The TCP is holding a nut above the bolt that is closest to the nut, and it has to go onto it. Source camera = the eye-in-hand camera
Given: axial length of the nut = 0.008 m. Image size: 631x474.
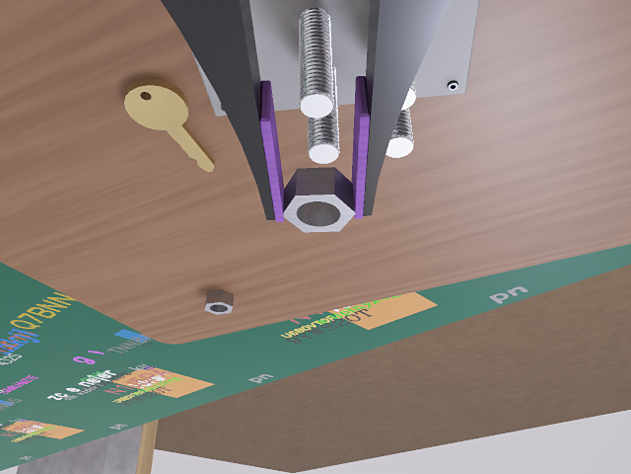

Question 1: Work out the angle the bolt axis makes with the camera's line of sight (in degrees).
44.7 degrees
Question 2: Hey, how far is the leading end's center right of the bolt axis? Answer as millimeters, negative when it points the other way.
0.4
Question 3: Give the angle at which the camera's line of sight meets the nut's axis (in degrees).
52.8 degrees
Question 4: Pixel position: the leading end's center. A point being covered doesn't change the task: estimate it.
(319, 186)
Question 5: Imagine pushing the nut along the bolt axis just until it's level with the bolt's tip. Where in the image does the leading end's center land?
(318, 108)
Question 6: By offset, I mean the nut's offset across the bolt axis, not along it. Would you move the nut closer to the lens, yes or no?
Yes
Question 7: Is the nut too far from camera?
Yes
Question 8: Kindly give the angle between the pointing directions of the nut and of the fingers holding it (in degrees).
90.0 degrees
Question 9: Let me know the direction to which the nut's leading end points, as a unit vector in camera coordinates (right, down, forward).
[0.04, -0.85, 0.53]
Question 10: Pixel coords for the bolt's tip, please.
(316, 106)
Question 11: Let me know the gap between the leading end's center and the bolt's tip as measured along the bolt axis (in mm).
27.8 mm
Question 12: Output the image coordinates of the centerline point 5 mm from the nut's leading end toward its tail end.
(318, 202)
